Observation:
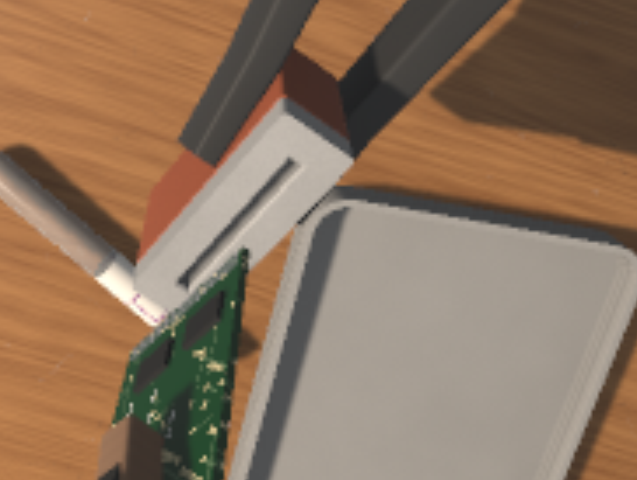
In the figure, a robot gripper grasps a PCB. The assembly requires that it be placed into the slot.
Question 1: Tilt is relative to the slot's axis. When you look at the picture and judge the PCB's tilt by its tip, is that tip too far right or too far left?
The tip is too far right.
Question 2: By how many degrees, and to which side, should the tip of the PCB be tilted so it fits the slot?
4° to the left
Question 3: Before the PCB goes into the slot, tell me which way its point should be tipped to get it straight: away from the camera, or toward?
Away
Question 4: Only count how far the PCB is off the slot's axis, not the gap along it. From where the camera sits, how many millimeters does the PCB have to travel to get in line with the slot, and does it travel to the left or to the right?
8.1 mm, to the right
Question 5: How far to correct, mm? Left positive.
-8.1 mm
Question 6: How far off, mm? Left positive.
8.1 mm
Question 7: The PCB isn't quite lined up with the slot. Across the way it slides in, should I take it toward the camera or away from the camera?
toward
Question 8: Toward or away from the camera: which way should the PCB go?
Toward the camera
